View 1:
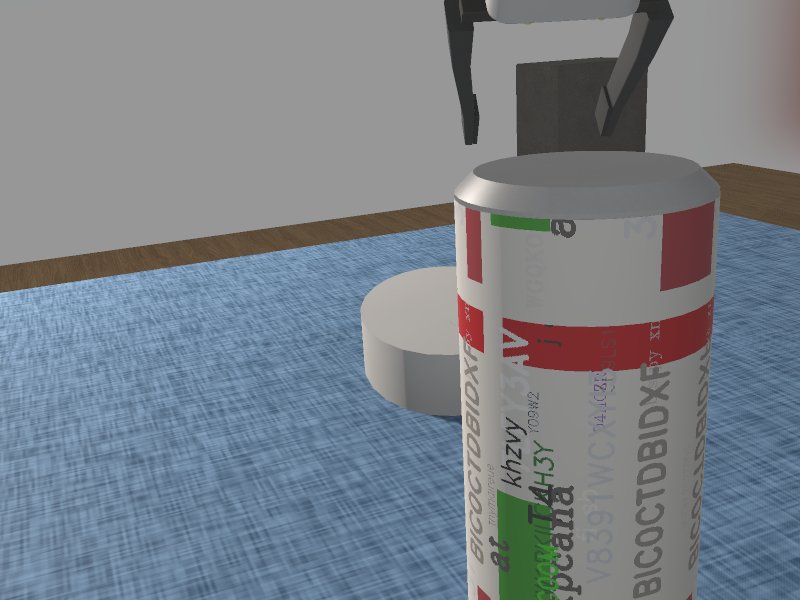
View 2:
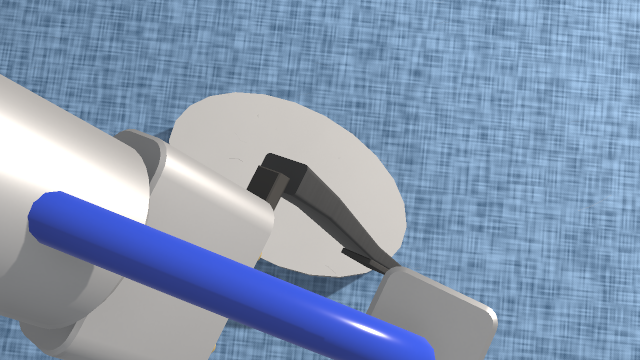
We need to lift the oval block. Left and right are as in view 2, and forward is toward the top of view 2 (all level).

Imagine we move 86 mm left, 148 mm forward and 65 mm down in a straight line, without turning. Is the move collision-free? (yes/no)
yes
